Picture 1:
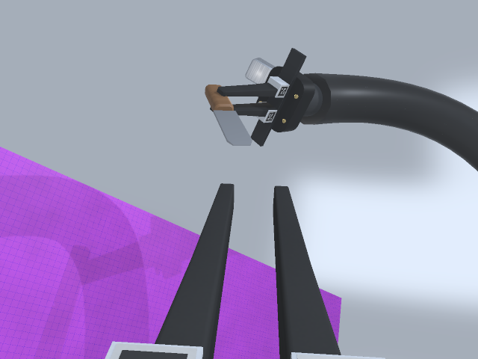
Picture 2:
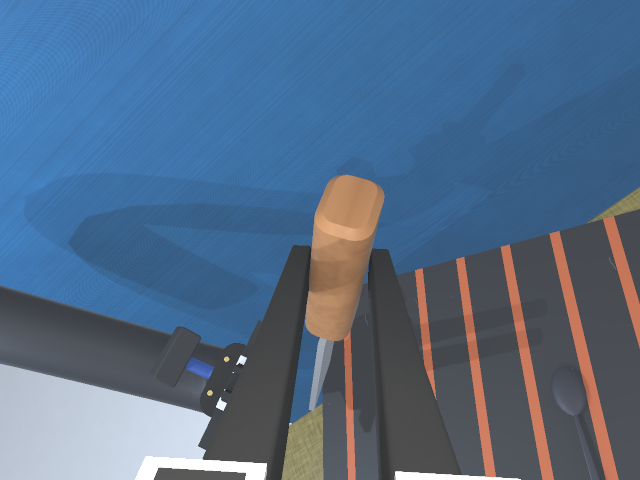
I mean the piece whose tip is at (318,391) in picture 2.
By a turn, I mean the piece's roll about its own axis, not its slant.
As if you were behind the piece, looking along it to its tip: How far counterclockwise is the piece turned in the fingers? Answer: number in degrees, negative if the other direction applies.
-14
